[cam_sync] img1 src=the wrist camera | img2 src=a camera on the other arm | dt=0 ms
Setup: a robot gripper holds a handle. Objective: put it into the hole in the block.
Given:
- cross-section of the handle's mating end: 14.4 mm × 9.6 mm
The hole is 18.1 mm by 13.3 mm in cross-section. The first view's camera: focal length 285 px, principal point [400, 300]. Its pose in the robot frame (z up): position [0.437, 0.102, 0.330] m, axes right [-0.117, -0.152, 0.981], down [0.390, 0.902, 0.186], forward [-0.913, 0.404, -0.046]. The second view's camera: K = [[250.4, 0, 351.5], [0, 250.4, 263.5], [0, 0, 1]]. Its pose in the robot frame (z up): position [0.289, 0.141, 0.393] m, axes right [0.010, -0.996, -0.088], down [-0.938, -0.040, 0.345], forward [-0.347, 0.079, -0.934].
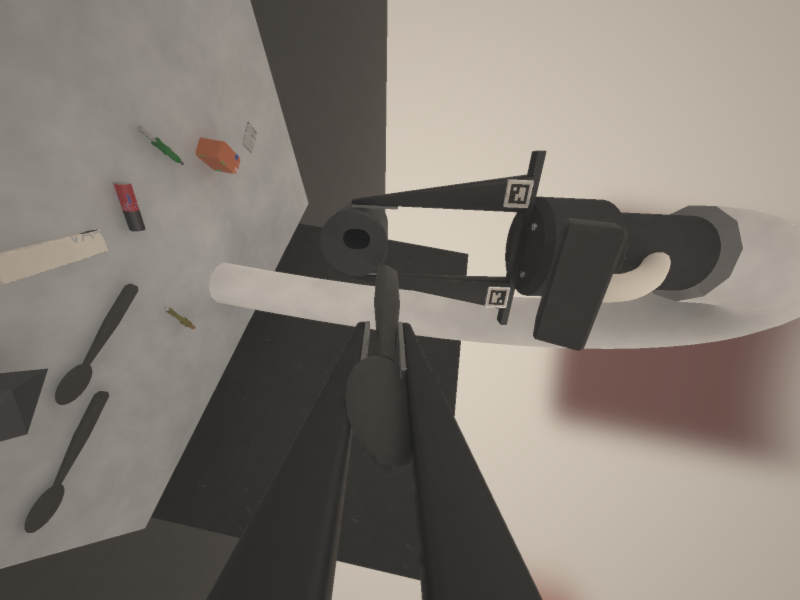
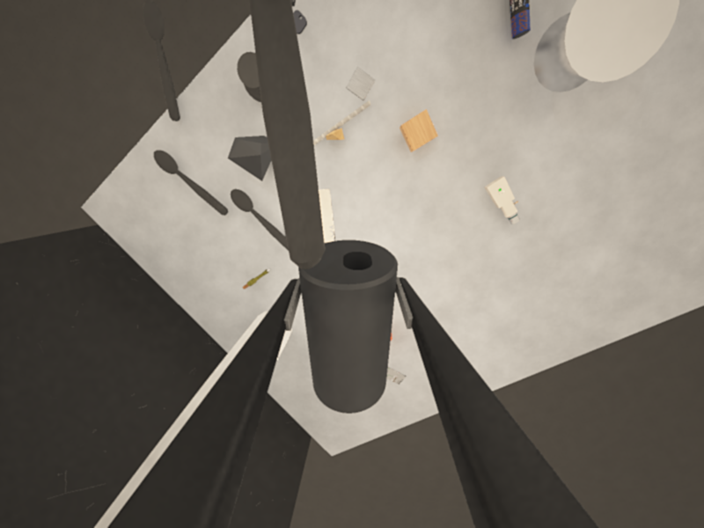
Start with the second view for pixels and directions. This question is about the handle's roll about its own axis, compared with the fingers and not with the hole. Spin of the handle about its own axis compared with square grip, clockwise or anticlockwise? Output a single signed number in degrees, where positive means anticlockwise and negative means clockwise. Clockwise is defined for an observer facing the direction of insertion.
-30
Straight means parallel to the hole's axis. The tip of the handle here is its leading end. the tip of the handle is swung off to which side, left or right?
right
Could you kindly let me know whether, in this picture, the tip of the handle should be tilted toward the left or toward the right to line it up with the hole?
The tip should be tilted toward the left.
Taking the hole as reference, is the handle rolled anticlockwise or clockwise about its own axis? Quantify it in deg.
clockwise, 30°
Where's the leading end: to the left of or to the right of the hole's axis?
left
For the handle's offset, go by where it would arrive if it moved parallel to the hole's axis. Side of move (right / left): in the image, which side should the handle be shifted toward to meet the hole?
Right
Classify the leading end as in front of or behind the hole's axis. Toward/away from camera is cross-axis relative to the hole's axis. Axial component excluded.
in front
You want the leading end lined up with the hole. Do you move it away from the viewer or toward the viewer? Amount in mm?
away, 20 mm
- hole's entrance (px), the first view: [356, 239]
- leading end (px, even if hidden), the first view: [387, 271]
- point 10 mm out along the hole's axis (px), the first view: [355, 242]
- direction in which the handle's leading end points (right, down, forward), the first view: [-0.04, -0.45, 0.89]
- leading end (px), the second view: [309, 263]
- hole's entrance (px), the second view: [357, 260]
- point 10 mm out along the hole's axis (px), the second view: [357, 240]
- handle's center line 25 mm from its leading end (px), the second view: [299, 194]
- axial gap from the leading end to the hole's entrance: 10 mm
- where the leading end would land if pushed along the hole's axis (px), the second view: [311, 286]
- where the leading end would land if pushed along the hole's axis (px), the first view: [387, 266]
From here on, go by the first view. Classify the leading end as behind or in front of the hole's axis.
behind
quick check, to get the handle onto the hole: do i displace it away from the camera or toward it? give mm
toward the camera, 14 mm
